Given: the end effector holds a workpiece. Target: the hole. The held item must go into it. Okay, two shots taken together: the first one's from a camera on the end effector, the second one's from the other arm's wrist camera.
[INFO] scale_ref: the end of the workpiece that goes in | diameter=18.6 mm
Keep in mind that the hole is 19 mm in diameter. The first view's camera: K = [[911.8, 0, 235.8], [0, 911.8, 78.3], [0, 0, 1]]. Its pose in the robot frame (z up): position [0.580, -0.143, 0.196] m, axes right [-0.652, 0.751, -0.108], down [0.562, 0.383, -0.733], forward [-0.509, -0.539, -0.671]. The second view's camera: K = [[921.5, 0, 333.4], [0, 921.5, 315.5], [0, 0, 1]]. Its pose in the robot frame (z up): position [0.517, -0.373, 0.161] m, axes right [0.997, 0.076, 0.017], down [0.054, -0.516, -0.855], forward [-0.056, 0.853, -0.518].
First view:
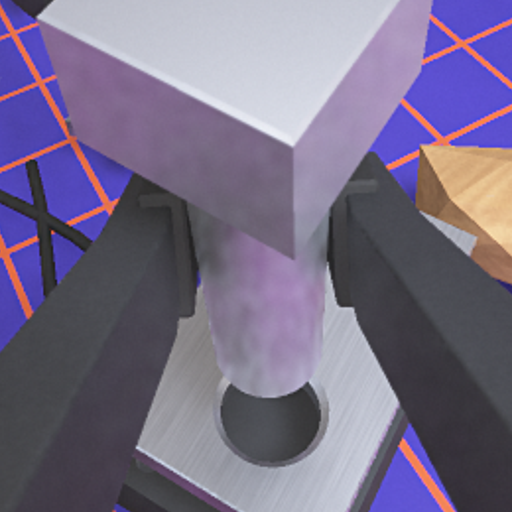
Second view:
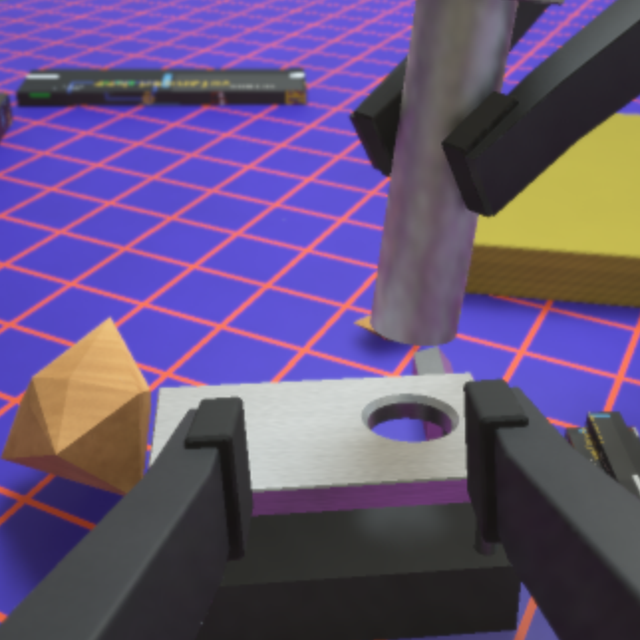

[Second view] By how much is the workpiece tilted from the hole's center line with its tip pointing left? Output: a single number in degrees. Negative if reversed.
7
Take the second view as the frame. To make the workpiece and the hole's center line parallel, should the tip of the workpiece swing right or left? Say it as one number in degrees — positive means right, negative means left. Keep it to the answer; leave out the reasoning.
7
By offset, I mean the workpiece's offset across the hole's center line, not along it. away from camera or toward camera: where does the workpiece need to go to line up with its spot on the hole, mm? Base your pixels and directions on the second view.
away from camera, 2.1 mm
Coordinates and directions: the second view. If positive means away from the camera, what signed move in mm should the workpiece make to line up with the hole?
+2.1 mm
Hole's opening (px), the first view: [271, 408]
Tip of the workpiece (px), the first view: [268, 343]
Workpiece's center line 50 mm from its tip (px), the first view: [257, 190]
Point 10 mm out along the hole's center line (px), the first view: [273, 384]
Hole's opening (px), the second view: [410, 416]
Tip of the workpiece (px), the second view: [413, 326]
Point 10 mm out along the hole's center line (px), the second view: [411, 376]
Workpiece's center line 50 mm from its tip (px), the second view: [452, 89]
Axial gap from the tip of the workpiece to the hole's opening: 22.8 mm
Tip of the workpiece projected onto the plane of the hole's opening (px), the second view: [409, 421]
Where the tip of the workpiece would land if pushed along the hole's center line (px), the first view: [262, 400]
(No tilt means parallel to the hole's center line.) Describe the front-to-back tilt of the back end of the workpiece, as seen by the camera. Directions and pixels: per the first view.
Leaning toward the camera
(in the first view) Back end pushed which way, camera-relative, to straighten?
Away from the camera.
